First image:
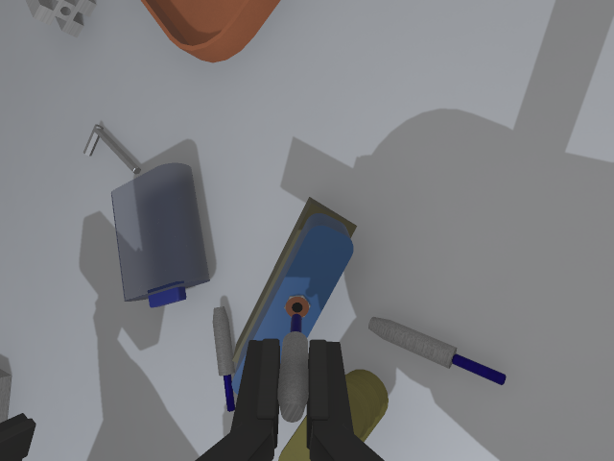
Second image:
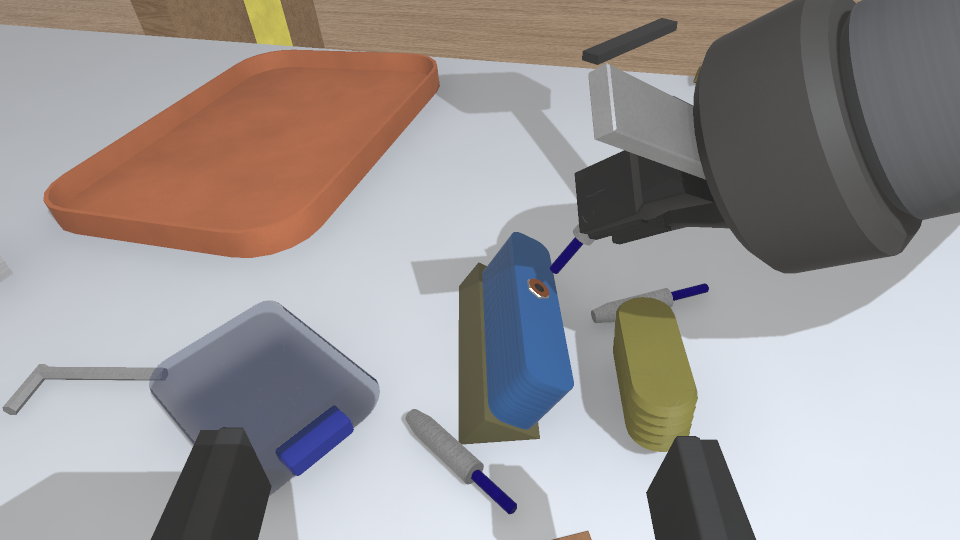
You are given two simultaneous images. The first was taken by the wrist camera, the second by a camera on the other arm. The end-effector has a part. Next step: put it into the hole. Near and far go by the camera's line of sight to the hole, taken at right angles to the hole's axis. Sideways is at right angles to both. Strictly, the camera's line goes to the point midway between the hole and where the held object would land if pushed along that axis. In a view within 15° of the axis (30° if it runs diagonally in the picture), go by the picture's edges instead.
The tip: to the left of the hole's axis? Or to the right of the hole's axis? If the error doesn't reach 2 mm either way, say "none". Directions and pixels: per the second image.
none
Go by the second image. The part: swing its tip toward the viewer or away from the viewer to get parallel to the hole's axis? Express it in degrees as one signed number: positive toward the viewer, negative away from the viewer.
0.0
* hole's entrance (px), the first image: [297, 307]
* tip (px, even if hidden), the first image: [296, 318]
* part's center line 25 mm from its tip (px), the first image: [294, 354]
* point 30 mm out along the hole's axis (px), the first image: [295, 347]
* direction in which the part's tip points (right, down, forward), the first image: [0.00, -0.24, 0.97]
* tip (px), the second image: [553, 271]
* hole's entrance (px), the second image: [539, 287]
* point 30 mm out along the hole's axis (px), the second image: [586, 232]
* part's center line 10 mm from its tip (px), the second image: [568, 252]
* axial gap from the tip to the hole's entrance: 9.3 mm
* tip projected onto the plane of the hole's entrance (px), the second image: [539, 287]
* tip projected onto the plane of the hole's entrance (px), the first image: [297, 307]
